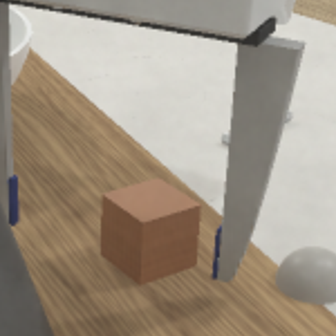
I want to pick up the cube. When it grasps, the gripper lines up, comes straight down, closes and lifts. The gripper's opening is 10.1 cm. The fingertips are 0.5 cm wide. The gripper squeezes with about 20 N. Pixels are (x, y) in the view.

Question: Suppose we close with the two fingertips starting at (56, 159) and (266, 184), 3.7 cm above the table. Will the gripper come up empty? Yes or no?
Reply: Yes
